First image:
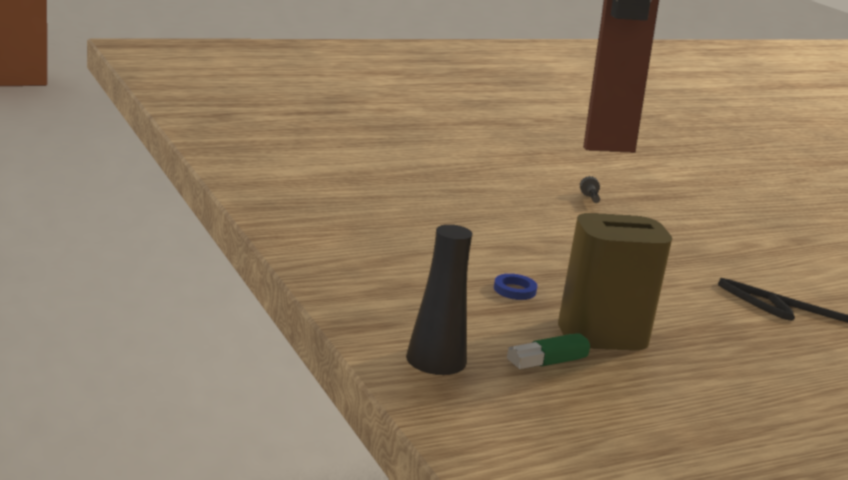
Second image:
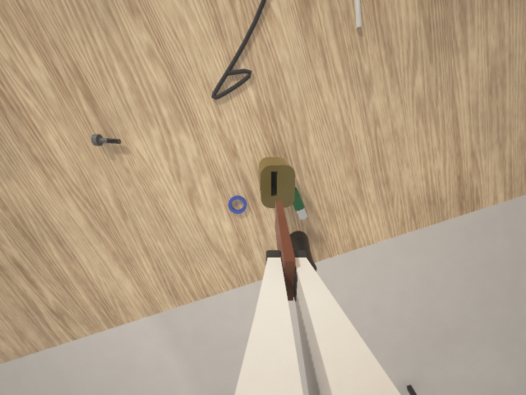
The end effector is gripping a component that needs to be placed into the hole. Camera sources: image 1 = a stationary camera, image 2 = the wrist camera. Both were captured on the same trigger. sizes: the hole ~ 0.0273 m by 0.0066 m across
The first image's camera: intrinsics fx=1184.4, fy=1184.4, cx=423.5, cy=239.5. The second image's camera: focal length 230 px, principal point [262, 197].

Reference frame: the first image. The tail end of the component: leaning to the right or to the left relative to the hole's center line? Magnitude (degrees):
left, 2°

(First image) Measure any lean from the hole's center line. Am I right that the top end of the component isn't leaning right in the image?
Yes

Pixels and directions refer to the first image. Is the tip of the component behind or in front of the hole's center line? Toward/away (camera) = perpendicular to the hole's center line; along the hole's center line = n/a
in front

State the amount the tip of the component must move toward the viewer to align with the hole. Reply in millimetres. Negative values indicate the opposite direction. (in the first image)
-7

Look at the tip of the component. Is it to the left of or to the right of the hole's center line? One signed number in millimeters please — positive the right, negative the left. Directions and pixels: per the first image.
-18

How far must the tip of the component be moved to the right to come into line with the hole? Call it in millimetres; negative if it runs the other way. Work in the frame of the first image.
18

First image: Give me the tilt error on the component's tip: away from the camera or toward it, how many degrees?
Toward the camera, 2°

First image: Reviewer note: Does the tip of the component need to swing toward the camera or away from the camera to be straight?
The tip needs to swing 2° away from the camera.
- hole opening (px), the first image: [628, 225]
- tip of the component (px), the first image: [609, 150]
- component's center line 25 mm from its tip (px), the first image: [616, 103]
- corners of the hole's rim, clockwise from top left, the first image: [602, 221], [650, 224], [654, 228], [606, 226]
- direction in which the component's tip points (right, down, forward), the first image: [-0.09, 0.93, 0.35]
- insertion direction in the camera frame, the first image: [-0.12, 0.91, 0.39]
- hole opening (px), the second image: [274, 184]
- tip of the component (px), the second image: [278, 214]
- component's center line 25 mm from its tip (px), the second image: [280, 226]
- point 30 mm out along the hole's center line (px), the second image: [277, 191]
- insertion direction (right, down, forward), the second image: [-0.05, -0.30, 0.95]
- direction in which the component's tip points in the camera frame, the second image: [0.00, -0.33, 0.94]
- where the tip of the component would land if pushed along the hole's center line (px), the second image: [274, 200]
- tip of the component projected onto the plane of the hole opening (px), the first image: [595, 223]
